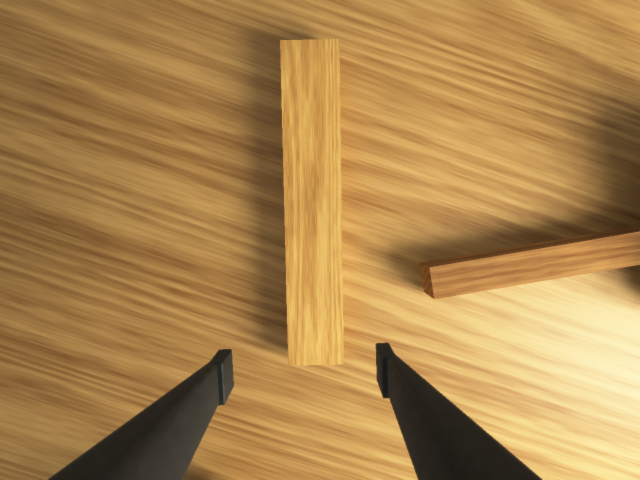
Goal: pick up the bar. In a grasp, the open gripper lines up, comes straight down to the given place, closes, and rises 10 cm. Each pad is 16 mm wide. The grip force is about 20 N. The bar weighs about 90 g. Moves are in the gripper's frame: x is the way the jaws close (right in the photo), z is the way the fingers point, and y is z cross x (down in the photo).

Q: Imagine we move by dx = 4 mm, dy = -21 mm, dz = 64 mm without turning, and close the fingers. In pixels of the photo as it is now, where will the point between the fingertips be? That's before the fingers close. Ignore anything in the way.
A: (313, 291)

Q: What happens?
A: The fingers miss it, and close on air.

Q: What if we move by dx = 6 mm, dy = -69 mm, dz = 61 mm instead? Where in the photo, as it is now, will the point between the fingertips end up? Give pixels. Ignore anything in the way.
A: (313, 220)

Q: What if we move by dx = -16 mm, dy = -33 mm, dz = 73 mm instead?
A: (284, 273)

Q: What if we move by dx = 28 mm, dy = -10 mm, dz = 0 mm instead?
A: (362, 341)

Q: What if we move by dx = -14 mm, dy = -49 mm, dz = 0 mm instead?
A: (270, 266)

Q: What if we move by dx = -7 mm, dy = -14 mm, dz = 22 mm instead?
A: (292, 322)

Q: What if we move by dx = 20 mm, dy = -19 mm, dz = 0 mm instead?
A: (344, 325)

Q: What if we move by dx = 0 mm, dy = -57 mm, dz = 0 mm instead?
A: (299, 247)

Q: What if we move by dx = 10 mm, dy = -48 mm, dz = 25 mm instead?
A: (321, 259)
